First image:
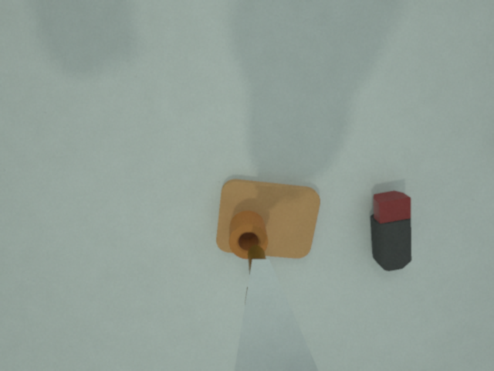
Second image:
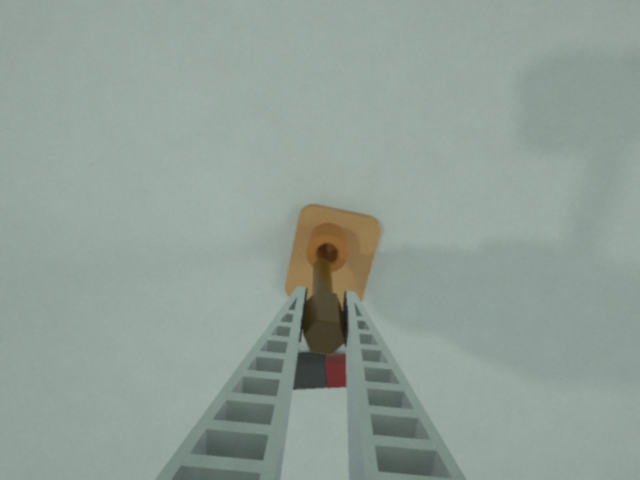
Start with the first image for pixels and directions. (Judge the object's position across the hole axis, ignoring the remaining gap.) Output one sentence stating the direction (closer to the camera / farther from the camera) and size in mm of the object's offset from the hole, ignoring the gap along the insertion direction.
The object is 2.8 mm farther from the camera.
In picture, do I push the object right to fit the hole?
No
